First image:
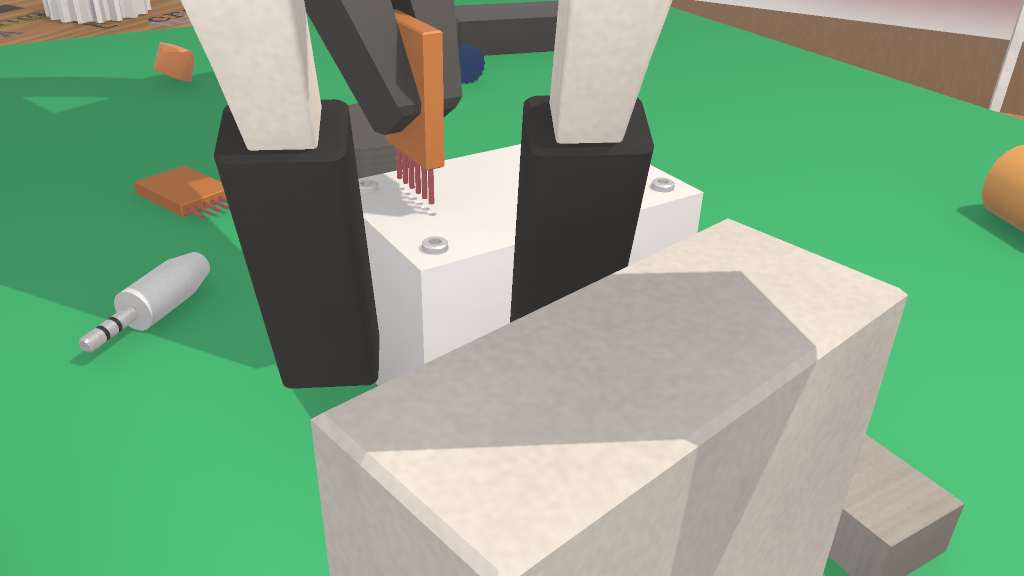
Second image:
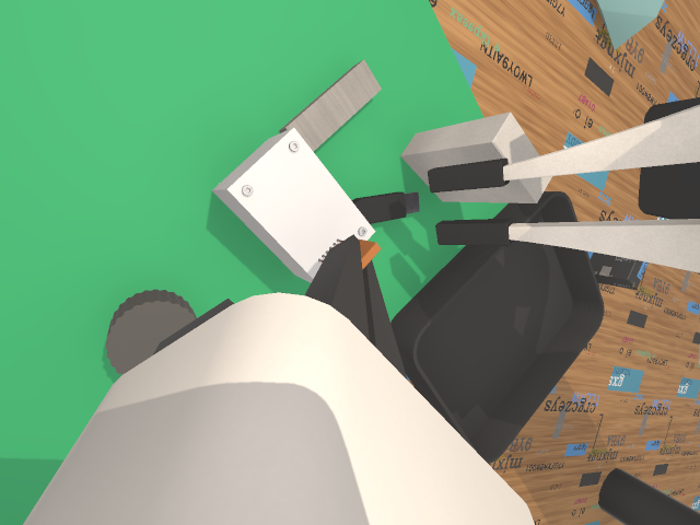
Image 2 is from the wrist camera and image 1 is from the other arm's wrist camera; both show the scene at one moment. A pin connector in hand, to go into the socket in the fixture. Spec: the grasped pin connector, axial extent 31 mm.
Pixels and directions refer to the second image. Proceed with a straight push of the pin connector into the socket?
Yes. It's lined up and straight, so push it straight in.

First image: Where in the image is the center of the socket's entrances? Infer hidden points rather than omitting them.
(415, 200)

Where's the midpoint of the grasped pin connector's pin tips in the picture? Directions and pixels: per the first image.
(415, 190)

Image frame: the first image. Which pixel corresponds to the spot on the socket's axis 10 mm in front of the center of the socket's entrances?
(413, 149)

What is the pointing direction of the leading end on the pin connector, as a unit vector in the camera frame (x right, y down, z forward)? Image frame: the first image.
[-0.03, 0.86, 0.52]

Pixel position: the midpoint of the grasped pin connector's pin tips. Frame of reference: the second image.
(331, 251)

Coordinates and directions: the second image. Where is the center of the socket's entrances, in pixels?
(328, 250)

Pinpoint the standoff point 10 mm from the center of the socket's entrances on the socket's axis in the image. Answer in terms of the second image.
(338, 253)

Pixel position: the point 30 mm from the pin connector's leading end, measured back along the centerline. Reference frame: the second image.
(365, 260)

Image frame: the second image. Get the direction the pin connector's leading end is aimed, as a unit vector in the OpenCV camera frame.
[-0.48, -0.15, 0.86]

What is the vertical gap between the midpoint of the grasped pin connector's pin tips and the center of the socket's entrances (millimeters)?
2 mm

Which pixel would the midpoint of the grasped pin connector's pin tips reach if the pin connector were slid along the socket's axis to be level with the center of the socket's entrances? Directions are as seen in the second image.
(329, 250)

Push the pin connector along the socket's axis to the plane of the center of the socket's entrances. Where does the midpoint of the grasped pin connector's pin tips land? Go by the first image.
(415, 200)

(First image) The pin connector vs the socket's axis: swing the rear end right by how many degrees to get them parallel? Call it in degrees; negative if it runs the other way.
0
